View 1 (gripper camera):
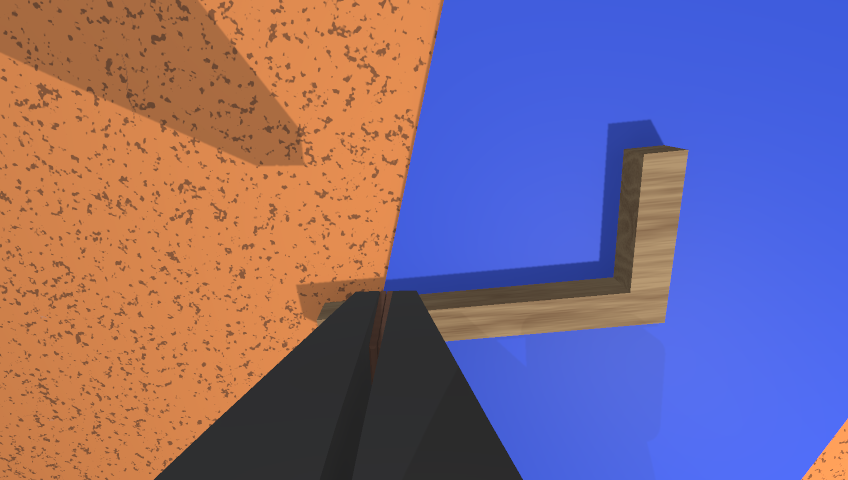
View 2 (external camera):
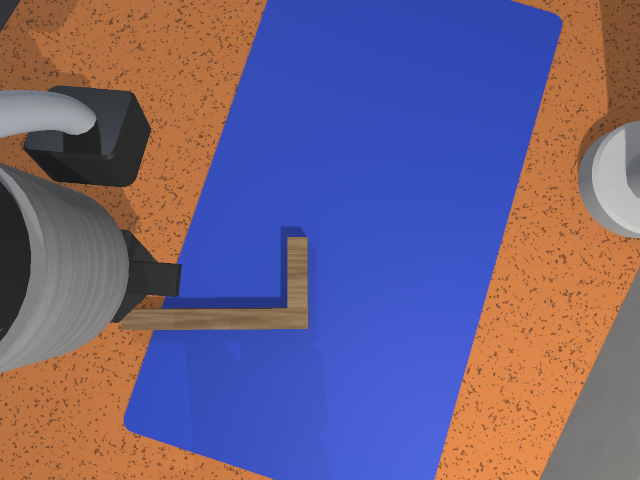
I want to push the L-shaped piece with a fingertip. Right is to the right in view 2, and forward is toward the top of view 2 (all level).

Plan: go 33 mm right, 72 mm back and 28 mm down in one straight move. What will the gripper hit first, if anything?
Nothing
